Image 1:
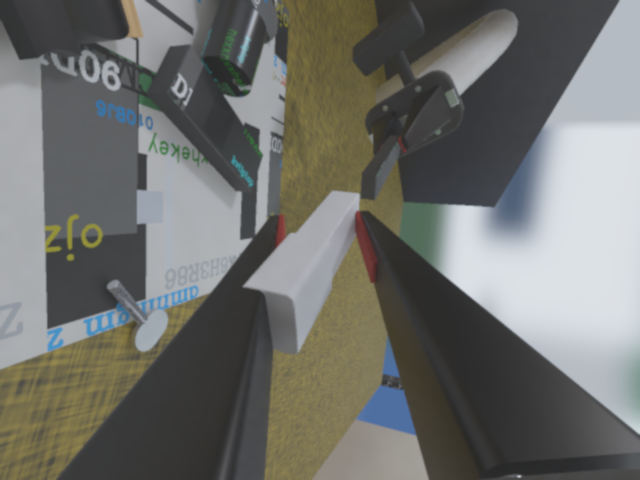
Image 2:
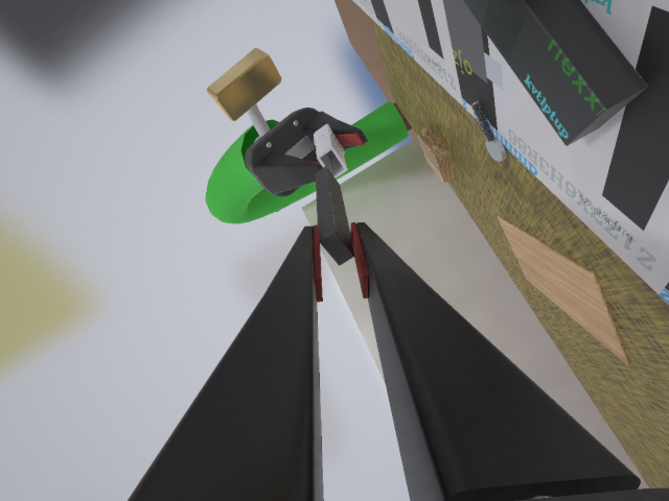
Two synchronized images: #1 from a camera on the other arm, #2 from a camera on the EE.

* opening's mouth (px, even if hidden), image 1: [345, 211]
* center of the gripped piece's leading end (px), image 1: [368, 187]
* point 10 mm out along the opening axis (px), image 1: [350, 203]
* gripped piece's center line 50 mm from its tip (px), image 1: [385, 159]
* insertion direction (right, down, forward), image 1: [-0.34, 0.48, -0.80]
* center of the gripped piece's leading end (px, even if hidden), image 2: [327, 178]
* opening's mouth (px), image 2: [332, 163]
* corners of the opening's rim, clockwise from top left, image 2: [319, 157], [331, 149], [344, 169], [333, 177]
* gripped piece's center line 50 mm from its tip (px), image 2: [332, 212]
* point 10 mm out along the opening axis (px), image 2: [333, 168]
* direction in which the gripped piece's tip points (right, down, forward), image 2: [-0.06, -0.50, 0.87]
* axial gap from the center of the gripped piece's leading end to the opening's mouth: 29 mm
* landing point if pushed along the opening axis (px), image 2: [326, 165]
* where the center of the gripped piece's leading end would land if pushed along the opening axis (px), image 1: [353, 209]

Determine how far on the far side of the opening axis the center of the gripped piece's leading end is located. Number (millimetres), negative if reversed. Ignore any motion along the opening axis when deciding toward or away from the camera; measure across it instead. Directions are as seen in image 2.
0

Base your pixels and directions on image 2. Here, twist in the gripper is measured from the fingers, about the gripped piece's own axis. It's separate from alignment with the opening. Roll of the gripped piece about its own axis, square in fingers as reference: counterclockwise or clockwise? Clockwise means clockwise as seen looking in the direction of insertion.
counterclockwise

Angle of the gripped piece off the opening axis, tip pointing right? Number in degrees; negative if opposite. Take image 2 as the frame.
-0.2

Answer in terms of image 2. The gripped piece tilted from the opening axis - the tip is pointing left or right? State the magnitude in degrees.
left, 0.2°

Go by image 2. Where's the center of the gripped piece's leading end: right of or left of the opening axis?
left

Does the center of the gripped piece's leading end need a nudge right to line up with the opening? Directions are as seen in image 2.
yes
